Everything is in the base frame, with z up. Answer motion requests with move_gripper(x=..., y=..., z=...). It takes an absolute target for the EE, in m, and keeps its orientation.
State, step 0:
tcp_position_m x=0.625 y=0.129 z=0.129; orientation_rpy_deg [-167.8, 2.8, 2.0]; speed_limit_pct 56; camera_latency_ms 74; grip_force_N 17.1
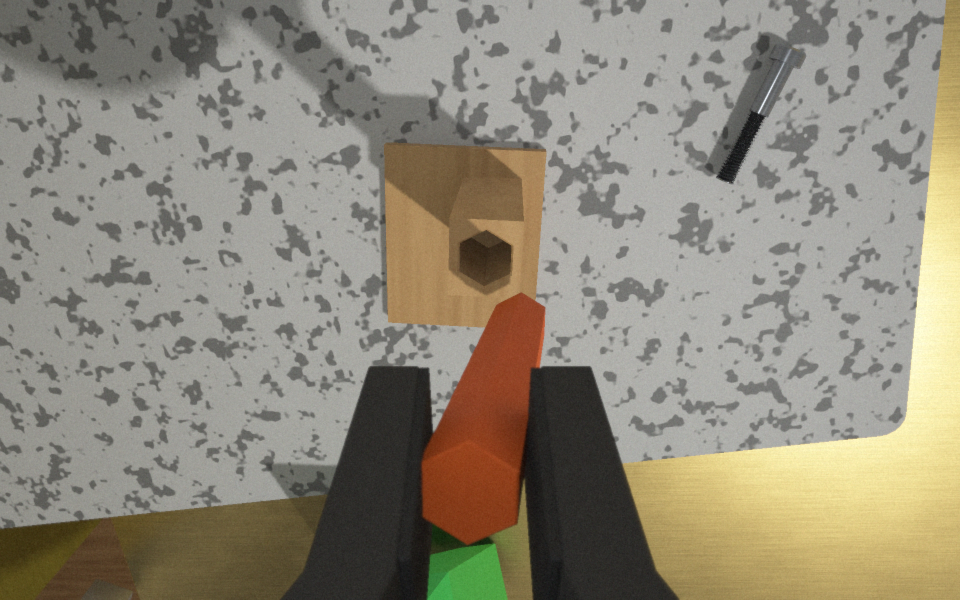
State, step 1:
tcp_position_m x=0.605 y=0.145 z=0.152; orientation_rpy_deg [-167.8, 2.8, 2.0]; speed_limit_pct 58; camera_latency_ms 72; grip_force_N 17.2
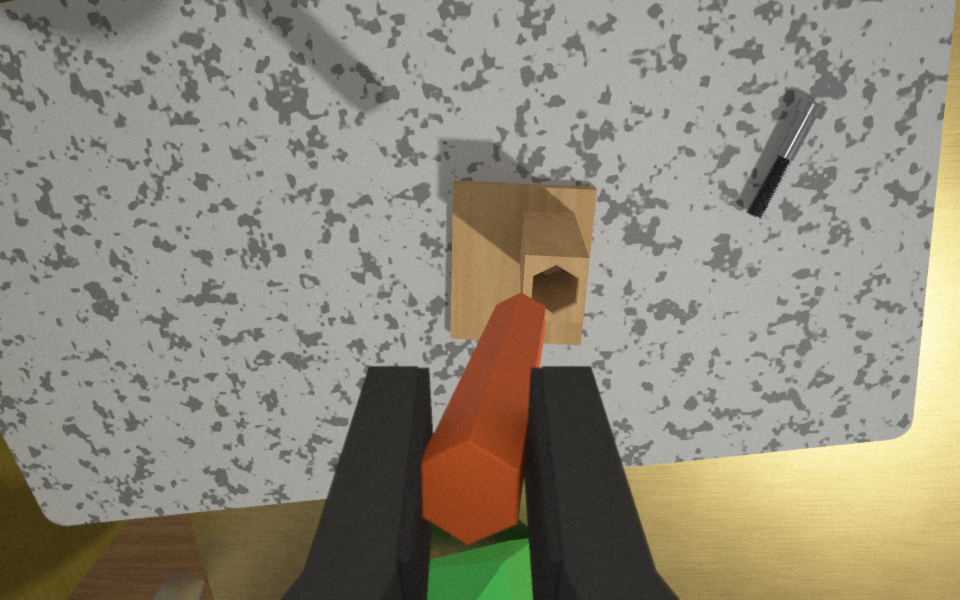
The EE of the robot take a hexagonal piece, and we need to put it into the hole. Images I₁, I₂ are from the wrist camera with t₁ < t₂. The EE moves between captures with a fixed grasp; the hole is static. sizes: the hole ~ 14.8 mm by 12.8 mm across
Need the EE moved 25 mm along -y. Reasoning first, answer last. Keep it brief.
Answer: Now at x=0.605 y=0.145 z=0.152
Move by x=0.000 y=-0.025 z=0.000
x: 0.605 + 0.000 = 0.605
y: 0.145 - 0.025 = 0.120
z: 0.152 + 0.000 = 0.152
=> move_gripper(x=0.605, y=0.120, z=0.152)

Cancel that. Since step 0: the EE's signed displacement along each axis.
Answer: x=-0.020 y=0.016 z=0.023

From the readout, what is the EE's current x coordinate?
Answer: 0.605 m
